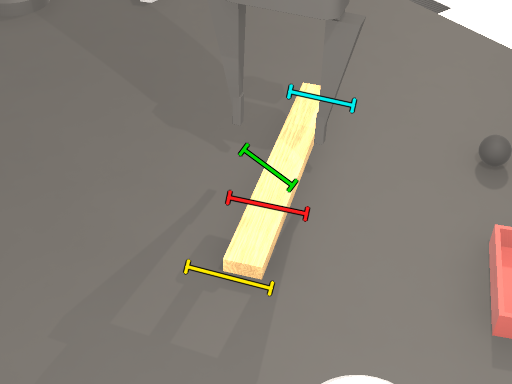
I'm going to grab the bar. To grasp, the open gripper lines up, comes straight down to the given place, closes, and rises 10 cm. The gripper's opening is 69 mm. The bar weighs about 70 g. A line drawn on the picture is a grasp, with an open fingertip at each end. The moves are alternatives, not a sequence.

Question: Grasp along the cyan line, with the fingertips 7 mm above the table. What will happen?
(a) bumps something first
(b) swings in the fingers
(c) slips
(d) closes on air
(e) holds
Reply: e

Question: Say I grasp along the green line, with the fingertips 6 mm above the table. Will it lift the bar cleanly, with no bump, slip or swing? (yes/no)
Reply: no

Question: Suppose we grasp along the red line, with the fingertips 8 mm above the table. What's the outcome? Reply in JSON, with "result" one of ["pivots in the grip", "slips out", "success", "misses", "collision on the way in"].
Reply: {"result": "success"}
